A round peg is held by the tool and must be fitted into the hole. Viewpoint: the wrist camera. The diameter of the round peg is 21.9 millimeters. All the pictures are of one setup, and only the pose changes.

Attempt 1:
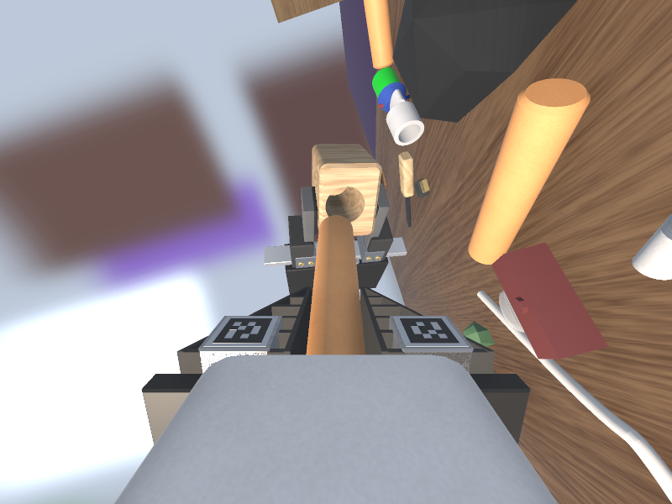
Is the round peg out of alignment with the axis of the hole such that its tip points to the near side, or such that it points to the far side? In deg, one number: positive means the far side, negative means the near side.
4

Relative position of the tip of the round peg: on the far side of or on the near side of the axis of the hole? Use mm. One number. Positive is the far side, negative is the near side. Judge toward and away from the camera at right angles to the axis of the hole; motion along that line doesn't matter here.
11

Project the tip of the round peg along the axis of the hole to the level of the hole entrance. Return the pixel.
(334, 225)

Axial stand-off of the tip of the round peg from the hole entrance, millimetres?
4 mm

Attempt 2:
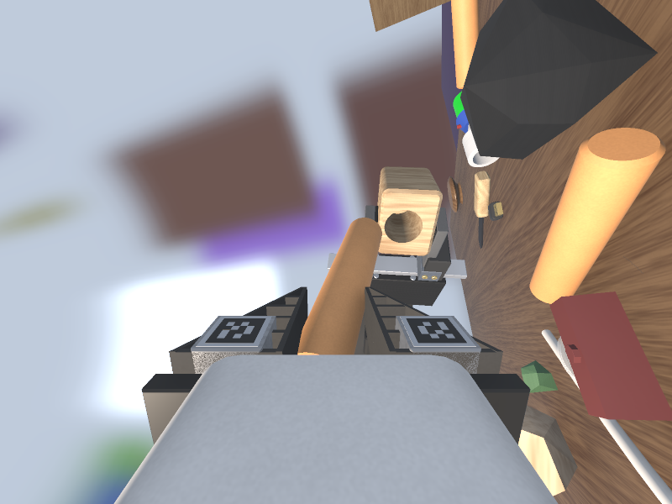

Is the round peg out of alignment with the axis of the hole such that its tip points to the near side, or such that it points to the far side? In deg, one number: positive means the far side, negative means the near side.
2

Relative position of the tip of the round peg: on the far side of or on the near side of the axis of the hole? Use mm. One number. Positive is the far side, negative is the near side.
-7

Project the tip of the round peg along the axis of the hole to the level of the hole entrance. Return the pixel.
(366, 221)

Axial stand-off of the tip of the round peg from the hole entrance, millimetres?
14 mm

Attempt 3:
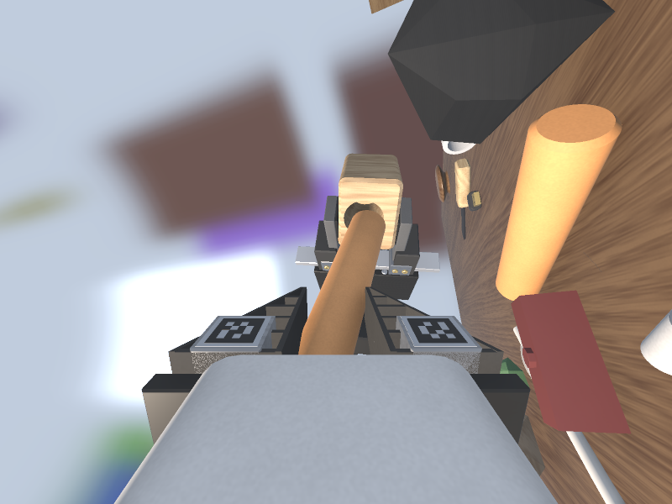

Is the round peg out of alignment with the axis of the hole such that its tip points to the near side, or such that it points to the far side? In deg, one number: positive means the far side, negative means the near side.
-3

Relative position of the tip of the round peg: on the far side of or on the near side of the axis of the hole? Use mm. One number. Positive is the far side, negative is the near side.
2

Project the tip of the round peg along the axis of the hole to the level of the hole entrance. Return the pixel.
(368, 221)

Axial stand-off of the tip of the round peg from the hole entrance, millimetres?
3 mm

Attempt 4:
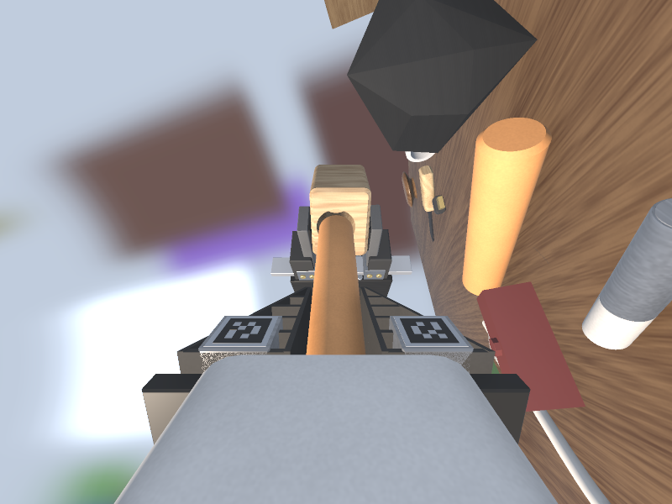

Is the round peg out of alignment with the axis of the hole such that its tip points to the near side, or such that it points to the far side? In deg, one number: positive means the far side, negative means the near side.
0

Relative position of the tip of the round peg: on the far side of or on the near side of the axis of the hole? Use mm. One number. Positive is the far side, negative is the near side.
0

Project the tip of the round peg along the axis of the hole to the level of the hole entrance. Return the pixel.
(336, 227)

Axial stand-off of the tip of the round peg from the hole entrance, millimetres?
2 mm

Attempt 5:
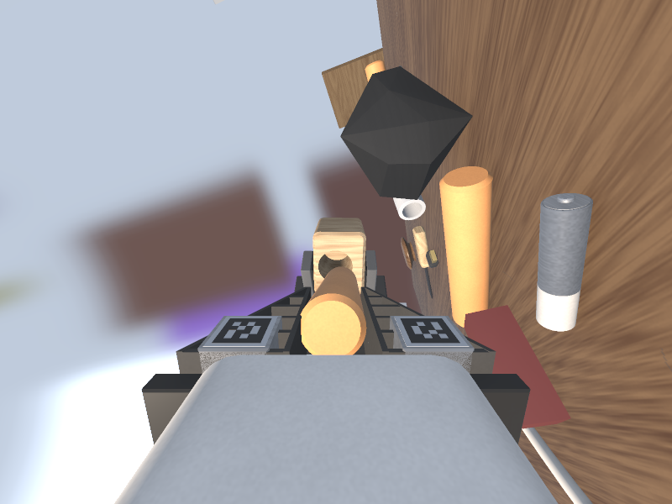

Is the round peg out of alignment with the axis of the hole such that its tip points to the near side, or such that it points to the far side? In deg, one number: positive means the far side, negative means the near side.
18

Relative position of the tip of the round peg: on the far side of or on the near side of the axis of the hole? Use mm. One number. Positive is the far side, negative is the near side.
5

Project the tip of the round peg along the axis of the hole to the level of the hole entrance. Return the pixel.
(341, 273)

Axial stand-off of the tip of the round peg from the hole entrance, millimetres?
15 mm

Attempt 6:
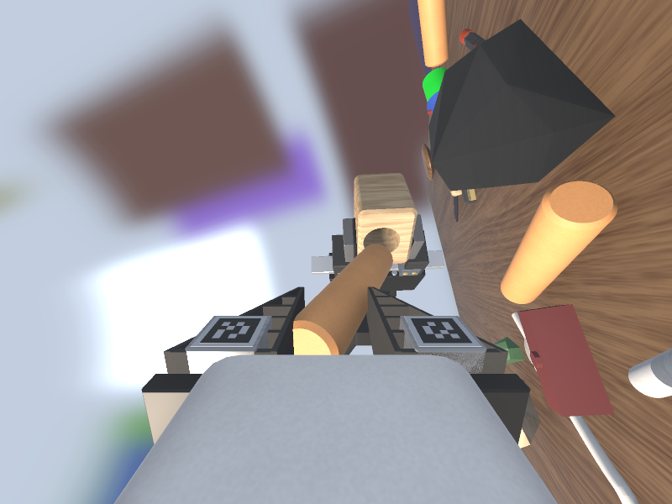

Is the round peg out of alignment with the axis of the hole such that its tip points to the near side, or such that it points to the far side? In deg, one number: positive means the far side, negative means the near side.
30

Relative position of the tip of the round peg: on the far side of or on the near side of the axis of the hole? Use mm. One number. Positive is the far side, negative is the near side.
1

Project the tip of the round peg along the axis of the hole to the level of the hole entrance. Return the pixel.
(374, 244)

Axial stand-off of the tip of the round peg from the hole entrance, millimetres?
14 mm

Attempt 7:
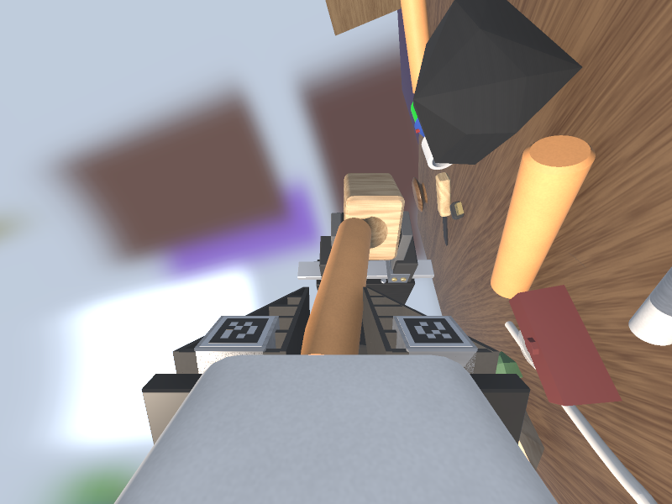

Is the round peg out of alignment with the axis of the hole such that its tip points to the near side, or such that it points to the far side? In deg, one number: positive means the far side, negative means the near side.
2

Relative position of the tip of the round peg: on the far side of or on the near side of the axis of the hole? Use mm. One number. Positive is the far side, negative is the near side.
-8

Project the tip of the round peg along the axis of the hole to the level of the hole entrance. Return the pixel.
(354, 225)

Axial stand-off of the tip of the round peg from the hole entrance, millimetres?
9 mm

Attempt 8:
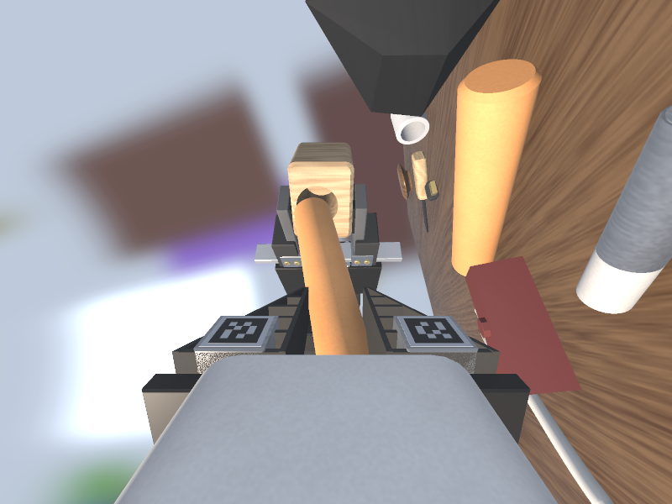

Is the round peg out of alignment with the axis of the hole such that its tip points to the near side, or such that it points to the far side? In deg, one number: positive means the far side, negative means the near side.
-11

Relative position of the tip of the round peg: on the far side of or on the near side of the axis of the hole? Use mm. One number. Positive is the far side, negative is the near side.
2

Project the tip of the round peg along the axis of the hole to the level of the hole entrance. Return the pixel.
(312, 208)

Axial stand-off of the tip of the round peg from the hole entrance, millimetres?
3 mm
